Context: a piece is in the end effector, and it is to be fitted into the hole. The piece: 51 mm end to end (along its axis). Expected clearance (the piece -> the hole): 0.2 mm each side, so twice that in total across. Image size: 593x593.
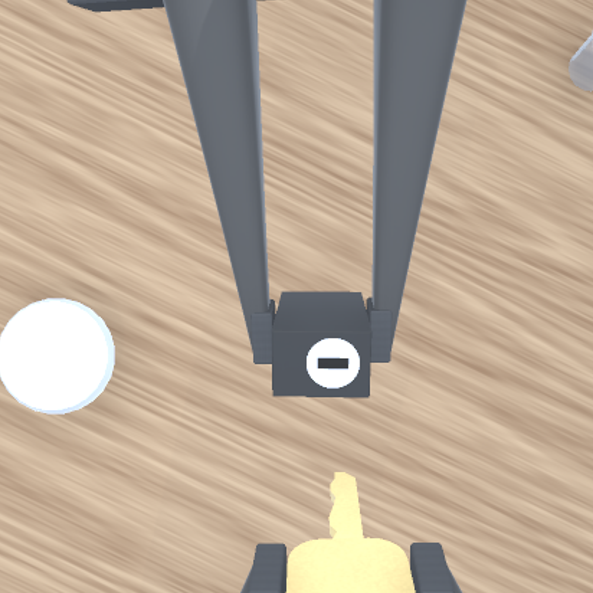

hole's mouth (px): (332, 363)
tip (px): (339, 476)
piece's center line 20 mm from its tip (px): (343, 524)
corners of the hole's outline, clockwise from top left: (317, 357), (348, 358), (348, 369), (317, 368)
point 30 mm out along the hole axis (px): (335, 411)
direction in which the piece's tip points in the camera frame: [0.07, -0.31, 0.95]
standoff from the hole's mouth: 11 mm
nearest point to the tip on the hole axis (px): (333, 379)
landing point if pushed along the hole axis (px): (338, 454)
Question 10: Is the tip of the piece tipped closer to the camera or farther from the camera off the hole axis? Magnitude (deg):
1 degree closer
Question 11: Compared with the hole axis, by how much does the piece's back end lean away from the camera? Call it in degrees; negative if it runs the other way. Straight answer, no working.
1
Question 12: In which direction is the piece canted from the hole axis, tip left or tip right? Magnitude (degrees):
1 degree left
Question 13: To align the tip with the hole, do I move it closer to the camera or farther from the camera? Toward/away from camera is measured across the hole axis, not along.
closer
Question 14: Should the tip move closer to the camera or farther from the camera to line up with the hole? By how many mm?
26 mm closer
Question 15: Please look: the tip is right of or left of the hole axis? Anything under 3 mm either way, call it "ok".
ok
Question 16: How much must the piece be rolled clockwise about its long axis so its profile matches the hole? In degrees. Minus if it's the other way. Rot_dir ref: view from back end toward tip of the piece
3
